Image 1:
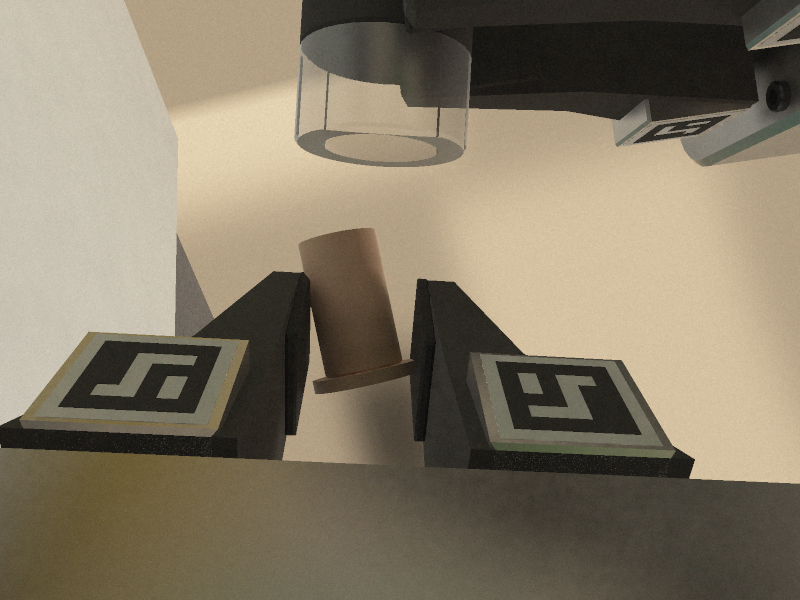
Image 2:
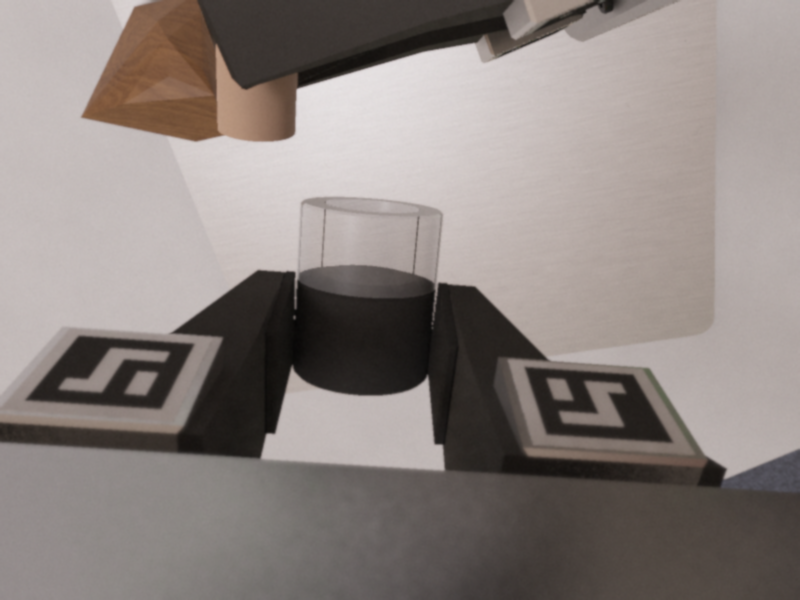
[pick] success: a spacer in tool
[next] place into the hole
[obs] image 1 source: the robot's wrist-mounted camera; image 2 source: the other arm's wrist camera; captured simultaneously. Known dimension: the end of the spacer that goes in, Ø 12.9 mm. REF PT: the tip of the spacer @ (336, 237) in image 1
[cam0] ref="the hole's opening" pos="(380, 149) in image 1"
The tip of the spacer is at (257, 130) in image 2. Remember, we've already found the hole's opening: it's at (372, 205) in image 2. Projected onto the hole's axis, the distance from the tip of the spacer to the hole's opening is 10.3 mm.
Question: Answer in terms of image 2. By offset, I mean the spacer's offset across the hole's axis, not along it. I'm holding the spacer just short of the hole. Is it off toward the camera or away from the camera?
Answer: It's off away from the camera.

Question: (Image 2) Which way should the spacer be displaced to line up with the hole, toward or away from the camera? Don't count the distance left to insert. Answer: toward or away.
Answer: toward

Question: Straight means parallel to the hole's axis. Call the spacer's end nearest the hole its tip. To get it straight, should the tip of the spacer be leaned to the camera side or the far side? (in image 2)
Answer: Lean it 15° to the camera side.
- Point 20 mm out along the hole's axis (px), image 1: (372, 295)
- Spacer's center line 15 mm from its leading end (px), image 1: (355, 326)
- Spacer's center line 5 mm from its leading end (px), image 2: (257, 100)
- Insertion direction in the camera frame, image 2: [-0.08, 0.97, 0.24]
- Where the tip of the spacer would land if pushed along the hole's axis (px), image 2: (255, 191)
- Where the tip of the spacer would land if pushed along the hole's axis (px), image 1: (340, 175)

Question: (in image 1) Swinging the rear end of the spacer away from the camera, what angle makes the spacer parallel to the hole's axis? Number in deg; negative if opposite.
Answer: 2

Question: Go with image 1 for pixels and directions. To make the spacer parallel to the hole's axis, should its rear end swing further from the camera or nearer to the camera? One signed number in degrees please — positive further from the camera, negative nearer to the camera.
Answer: 2
